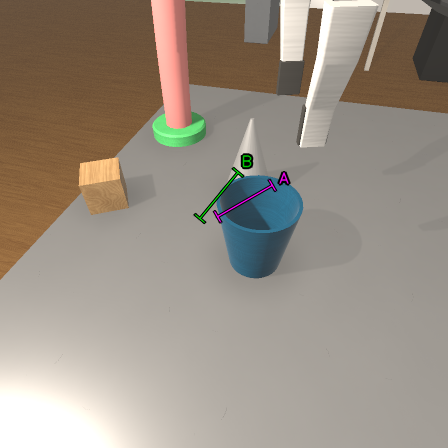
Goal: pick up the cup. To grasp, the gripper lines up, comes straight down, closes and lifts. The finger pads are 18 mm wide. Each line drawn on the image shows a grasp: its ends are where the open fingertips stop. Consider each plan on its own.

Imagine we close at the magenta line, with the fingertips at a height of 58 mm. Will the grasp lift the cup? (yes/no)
no

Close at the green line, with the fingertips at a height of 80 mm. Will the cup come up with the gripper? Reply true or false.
false
